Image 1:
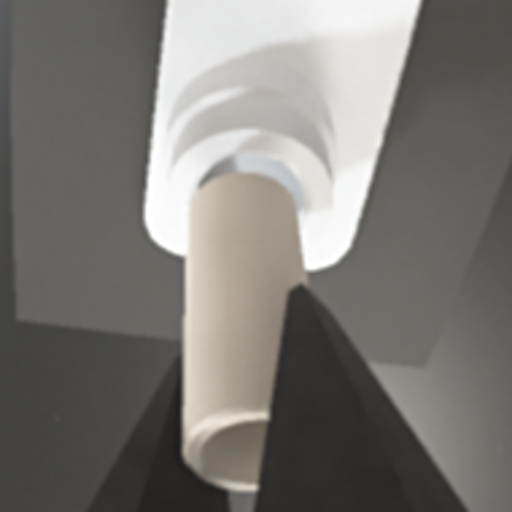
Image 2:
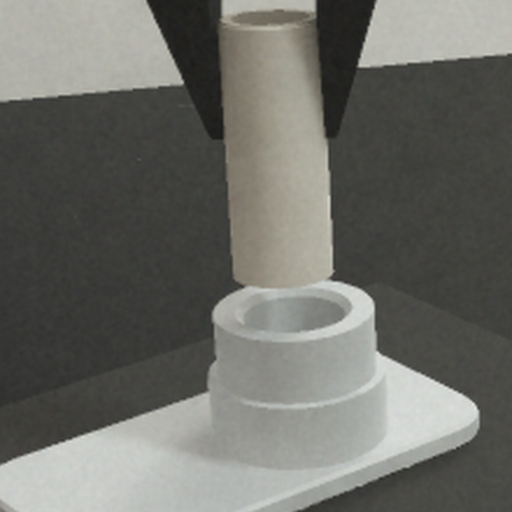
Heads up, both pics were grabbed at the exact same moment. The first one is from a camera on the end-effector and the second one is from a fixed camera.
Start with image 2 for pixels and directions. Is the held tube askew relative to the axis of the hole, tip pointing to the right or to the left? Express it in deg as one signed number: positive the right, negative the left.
0
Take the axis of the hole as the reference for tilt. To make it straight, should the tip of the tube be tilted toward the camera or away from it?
The tip should be tilted 4° away from the camera.
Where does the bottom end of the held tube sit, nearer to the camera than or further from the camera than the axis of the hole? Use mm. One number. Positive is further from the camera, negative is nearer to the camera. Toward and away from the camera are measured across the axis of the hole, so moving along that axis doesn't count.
-3.3
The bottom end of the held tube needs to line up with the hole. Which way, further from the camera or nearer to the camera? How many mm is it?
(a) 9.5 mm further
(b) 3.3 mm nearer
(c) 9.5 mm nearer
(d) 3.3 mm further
d
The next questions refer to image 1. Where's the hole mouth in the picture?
(249, 203)
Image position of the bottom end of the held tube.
(242, 217)
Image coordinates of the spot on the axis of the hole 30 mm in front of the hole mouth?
(248, 304)
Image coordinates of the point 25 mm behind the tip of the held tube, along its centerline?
(248, 312)
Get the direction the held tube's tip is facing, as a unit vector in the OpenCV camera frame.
[-0.04, -0.69, 0.72]
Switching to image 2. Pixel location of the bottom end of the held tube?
(283, 273)
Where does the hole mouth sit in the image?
(293, 309)
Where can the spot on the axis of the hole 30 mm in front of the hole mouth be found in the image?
(285, 173)
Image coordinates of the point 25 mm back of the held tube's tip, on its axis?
(277, 154)
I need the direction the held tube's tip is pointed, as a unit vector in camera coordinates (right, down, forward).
[0.03, 0.95, 0.32]
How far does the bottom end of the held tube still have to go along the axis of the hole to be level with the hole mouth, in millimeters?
9.6 mm
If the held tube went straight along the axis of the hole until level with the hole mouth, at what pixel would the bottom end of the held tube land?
(286, 315)
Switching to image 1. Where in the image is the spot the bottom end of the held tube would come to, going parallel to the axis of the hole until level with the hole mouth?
(243, 188)
